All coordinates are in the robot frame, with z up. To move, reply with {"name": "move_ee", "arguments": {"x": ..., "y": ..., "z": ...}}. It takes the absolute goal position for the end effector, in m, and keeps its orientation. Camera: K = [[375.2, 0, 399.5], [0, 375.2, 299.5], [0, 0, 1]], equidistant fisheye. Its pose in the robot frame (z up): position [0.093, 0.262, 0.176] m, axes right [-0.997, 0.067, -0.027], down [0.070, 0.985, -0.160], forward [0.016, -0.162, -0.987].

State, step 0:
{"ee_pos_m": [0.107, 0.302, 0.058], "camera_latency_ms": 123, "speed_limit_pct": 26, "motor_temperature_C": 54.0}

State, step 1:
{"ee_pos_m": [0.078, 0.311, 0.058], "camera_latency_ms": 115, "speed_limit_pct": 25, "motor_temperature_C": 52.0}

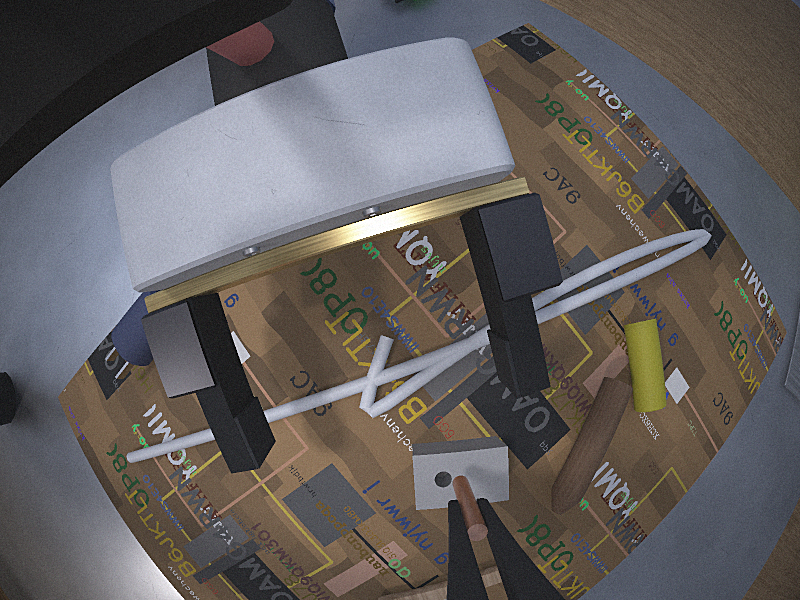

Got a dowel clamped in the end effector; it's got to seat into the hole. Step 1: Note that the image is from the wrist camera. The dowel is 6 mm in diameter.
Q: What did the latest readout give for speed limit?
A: 25%
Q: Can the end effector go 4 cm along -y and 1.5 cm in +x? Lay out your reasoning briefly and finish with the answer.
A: Now at [0.078, 0.311, 0.058]
Move by [0.015, -0.040, 0.000]
x: 0.078 + 0.015 = 0.093
y: 0.311 - 0.040 = 0.271
z: 0.058 + 0.000 = 0.058
Answer: {"name": "move_ee", "arguments": {"x": 0.093, "y": 0.271, "z": 0.058}}
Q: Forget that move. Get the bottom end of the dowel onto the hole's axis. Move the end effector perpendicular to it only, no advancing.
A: {"name": "move_ee", "arguments": {"x": 0.083, "y": 0.315, "z": 0.058}}
